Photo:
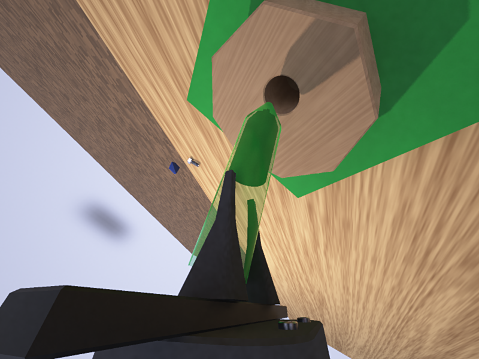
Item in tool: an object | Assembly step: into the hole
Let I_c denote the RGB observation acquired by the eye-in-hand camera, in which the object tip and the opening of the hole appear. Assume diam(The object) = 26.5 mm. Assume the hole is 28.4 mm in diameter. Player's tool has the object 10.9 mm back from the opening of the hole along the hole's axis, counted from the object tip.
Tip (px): (268, 105)
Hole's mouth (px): (280, 96)
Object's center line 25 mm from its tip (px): (261, 128)
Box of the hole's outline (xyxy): [263, 75, 299, 114]
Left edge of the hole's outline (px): (264, 92)
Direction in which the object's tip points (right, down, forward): [0.26, -0.84, 0.48]
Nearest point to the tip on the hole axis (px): (275, 102)
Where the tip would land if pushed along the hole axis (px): (274, 100)
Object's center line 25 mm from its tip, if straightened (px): (253, 121)

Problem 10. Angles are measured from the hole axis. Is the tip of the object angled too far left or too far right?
Too far left

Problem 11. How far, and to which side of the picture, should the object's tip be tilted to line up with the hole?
13° to the right

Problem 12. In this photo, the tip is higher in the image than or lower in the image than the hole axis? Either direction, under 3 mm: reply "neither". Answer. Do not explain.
Lower

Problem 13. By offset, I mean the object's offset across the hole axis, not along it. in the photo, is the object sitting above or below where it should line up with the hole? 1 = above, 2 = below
2

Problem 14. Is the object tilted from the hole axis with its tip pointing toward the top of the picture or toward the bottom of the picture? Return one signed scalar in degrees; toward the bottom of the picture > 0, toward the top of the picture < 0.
-10

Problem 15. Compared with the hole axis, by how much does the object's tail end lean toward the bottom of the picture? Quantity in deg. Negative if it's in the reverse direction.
+10
